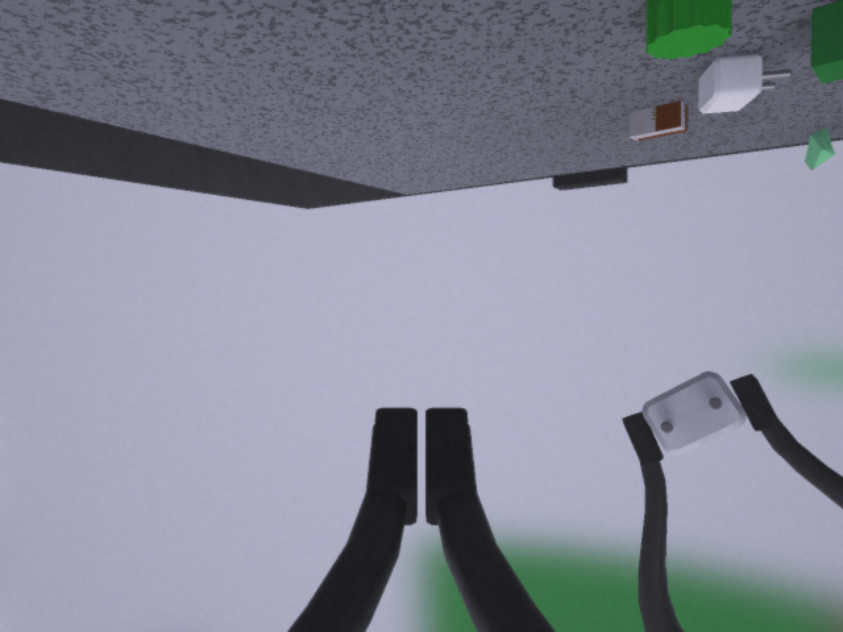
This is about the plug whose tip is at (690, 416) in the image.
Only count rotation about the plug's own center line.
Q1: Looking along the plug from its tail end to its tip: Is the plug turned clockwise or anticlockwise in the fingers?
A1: clockwise
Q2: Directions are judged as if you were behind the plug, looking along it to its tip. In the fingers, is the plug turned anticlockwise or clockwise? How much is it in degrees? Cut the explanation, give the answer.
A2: clockwise, 7.8°
